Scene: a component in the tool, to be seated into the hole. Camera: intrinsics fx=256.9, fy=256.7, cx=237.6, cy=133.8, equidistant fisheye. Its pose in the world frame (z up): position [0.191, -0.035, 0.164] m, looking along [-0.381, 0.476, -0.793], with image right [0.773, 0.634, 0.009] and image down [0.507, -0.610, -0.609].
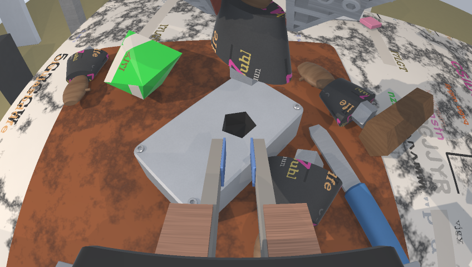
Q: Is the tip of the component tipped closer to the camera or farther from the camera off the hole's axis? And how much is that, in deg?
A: 5.2° farther
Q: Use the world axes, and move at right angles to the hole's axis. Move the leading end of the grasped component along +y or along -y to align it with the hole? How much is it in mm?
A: 8.5 mm -y
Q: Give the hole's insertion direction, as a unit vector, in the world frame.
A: [0.00, 0.00, -1.00]
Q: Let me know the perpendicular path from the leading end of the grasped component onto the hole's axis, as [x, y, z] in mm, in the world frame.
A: [0.0, -8.5, 0.0]
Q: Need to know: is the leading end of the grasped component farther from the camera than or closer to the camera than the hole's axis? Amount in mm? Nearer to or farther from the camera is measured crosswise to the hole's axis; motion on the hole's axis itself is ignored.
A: 6.8 mm farther
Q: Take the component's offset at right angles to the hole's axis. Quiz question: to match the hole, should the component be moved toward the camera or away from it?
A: Toward it
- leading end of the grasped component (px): (248, 72)
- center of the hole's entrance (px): (238, 123)
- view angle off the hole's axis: 39.9°
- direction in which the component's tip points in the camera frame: [-0.01, 0.53, 0.85]
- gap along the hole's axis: 39.4 mm
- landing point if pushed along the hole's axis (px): (246, 116)
